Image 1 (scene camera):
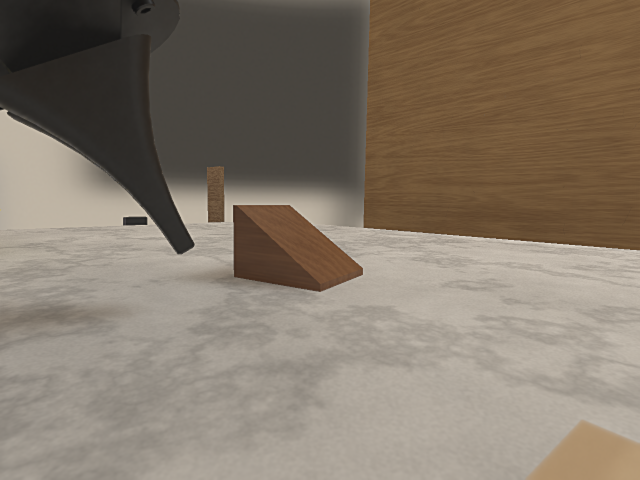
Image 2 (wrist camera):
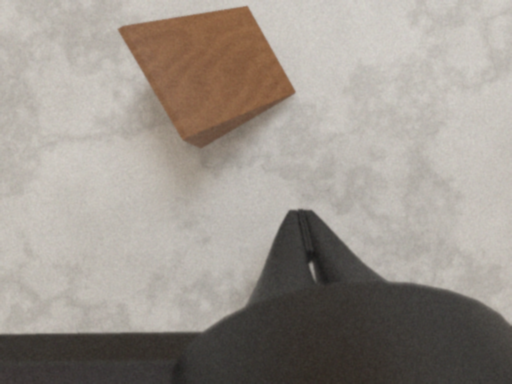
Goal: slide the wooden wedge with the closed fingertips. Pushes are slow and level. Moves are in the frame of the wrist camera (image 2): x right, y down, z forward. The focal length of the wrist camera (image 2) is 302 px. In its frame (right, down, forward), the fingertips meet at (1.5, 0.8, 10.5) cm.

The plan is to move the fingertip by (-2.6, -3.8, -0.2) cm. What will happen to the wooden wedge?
It slides along with almost no turn.

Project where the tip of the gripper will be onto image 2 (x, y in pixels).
(223, 103)

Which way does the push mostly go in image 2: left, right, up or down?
up

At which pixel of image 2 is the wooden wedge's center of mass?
(206, 79)

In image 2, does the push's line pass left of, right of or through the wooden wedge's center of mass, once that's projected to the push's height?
Through it

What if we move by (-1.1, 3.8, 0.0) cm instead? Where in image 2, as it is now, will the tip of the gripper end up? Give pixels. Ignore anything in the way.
(267, 324)

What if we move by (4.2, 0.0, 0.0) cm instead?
(420, 214)

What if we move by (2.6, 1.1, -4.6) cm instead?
(466, 287)
